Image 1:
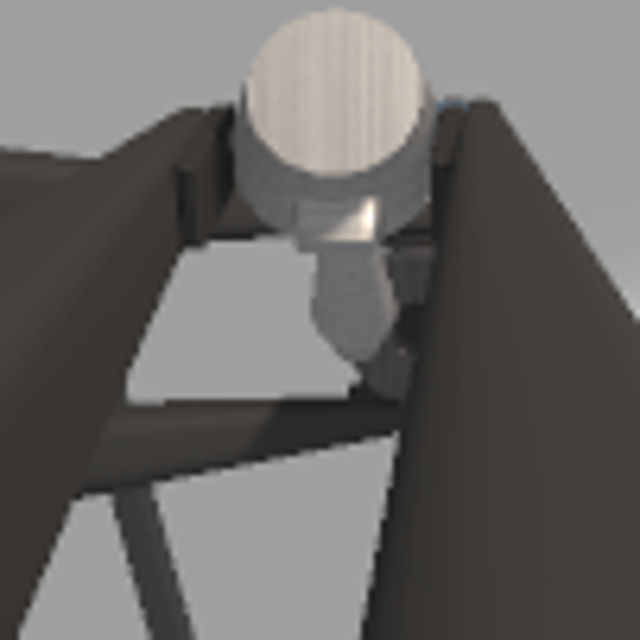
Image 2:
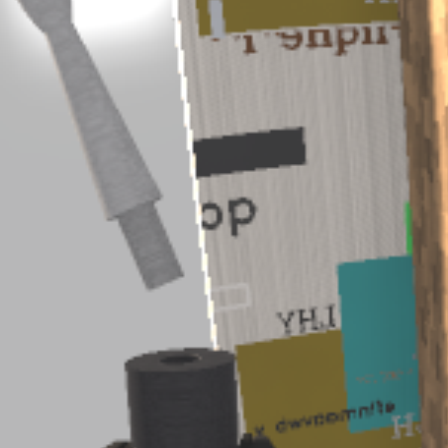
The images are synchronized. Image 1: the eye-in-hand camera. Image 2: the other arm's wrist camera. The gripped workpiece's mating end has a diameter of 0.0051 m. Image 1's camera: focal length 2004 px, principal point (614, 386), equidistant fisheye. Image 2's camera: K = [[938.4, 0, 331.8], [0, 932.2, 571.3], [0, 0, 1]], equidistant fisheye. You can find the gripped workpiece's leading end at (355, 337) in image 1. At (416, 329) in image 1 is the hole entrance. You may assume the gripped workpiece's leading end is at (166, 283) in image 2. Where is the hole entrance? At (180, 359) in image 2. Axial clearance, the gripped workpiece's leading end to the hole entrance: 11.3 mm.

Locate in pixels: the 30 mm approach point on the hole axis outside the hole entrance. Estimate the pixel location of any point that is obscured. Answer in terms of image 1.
(404, 365)
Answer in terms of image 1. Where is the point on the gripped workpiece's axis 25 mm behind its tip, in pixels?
(349, 265)
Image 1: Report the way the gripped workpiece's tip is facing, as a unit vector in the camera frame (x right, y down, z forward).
[-0.10, 0.22, 0.97]
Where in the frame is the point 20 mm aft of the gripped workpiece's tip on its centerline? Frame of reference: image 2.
(106, 143)
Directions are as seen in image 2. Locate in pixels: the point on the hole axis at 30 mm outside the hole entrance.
(169, 140)
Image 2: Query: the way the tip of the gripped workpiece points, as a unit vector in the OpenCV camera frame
[0.36, 0.86, 0.37]
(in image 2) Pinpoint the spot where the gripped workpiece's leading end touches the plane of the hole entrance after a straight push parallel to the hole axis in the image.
(171, 368)
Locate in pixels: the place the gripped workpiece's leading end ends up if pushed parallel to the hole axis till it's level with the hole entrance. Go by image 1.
(363, 325)
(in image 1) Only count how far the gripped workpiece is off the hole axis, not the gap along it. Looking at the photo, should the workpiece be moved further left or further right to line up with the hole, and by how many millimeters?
Further right, 5.4 mm
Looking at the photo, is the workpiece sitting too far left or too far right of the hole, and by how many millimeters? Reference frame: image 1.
Too far left, 5.4 mm
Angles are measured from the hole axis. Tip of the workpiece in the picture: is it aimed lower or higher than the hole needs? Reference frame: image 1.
lower
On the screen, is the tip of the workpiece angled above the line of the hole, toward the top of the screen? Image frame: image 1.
No
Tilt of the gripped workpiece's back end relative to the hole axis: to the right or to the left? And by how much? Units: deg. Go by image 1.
Right, 3 deg
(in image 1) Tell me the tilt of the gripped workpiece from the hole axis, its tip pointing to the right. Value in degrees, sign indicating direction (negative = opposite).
-3
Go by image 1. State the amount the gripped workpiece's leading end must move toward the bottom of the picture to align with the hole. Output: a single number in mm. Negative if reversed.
+0.5
